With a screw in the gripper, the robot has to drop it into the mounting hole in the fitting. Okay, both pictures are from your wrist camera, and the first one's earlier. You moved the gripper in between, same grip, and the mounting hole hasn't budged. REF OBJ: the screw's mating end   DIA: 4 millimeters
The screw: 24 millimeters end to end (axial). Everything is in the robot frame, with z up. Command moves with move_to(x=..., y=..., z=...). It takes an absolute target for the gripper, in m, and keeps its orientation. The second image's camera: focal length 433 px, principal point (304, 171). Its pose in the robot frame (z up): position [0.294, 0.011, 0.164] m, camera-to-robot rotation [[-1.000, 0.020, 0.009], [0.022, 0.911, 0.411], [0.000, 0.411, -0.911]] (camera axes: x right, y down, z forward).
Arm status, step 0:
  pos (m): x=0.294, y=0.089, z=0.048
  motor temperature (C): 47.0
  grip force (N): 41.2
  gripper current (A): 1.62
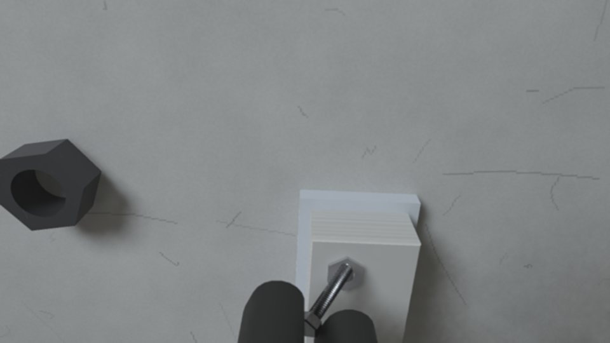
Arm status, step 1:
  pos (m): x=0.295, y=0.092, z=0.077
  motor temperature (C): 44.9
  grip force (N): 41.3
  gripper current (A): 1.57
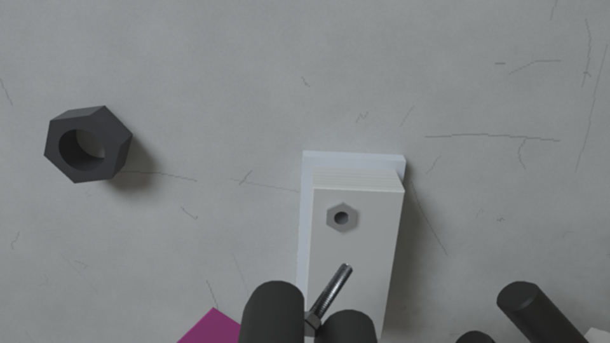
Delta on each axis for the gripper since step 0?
x=0.001, y=0.003, z=0.029
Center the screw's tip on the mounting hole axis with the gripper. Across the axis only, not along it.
move_to(x=0.294, y=0.094, z=0.077)
